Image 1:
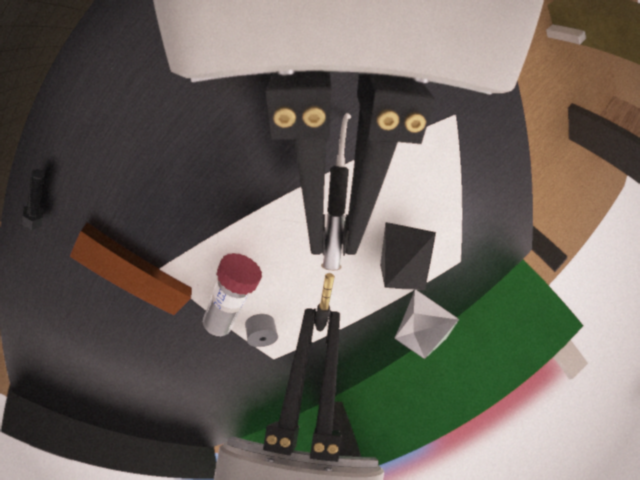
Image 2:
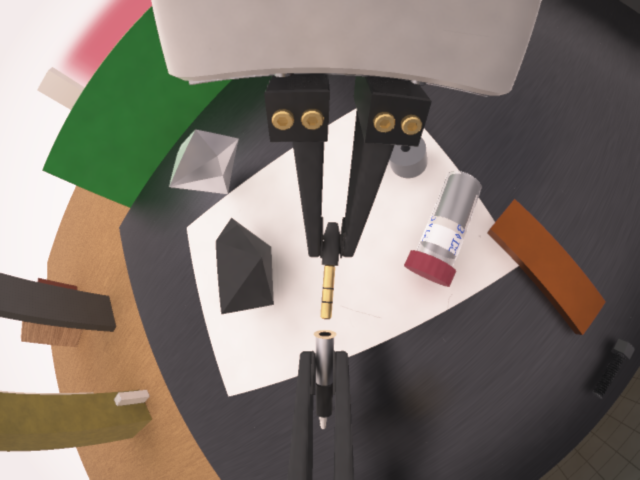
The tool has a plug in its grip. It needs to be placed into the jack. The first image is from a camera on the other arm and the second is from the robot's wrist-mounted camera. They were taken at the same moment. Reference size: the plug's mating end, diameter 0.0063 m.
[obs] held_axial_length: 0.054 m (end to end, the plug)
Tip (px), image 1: x=329, y=275
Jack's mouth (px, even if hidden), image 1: x=331, y=266
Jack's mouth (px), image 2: x=325, y=334
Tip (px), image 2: x=325, y=319
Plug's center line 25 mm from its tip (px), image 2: x=329, y=274
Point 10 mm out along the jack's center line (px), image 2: x=325, y=317
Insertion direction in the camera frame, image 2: [0.00, 1.00, 0.06]
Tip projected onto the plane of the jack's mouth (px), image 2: x=325, y=331
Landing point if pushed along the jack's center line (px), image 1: x=331, y=263
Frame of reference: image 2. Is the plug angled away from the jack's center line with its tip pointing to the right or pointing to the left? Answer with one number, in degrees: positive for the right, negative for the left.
-4
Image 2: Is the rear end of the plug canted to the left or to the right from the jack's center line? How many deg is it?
Right, 4 deg
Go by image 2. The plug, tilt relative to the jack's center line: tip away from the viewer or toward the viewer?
Toward
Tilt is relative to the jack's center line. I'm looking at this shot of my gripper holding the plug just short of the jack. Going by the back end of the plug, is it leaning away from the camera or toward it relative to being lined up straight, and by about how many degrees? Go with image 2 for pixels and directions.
Away from the camera, 14°
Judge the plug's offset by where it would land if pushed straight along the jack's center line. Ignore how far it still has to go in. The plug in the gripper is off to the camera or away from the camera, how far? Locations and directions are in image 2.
Away from the camera, 4 mm.
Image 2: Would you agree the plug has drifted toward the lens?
No
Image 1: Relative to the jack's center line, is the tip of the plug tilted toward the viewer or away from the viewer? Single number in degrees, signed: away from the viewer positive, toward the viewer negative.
-14
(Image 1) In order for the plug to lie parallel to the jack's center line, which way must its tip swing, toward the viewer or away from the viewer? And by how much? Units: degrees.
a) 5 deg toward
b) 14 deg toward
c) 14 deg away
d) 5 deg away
c
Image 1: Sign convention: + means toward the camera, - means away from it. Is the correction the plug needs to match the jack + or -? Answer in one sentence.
The correction is +.
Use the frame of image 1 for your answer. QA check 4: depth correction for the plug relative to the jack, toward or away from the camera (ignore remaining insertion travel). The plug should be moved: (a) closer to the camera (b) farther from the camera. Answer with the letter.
a
